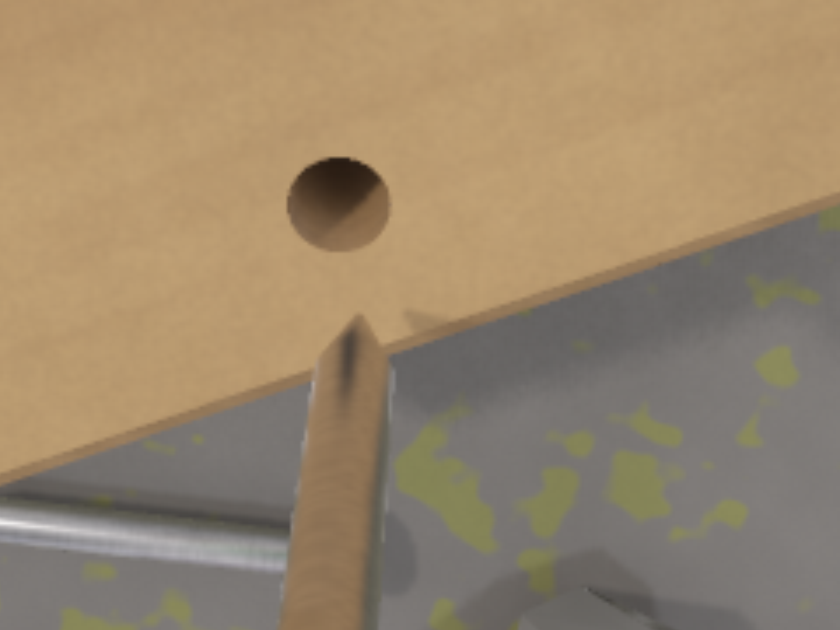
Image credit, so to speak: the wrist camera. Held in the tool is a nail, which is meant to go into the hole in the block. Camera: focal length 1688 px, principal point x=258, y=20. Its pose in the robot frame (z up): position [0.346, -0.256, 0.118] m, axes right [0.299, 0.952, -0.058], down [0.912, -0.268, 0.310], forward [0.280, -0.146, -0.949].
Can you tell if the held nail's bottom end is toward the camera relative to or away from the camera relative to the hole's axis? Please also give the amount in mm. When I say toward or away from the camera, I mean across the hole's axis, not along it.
5.7 mm away
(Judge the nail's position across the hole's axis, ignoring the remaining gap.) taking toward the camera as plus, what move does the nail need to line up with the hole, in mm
+5.7 mm
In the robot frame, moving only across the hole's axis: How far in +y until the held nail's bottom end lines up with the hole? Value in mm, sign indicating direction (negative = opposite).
0.3
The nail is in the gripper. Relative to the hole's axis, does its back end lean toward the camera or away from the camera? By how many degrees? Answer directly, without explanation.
0°
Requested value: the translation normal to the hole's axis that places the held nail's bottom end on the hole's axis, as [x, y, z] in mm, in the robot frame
[-5.9, 0.3, 0.0]
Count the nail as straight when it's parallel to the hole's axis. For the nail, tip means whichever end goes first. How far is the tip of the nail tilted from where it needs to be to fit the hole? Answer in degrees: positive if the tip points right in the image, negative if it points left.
+3°
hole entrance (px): x=338, y=205
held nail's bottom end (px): x=359, y=317
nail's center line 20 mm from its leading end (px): x=340, y=500
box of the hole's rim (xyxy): [287, 157, 391, 252]
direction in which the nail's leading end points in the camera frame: [0.11, -0.32, 0.94]
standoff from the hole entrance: 4.7 mm
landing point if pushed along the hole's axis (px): x=359, y=284
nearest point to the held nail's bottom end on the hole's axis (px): x=337, y=236
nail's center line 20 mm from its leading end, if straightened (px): x=359, y=499
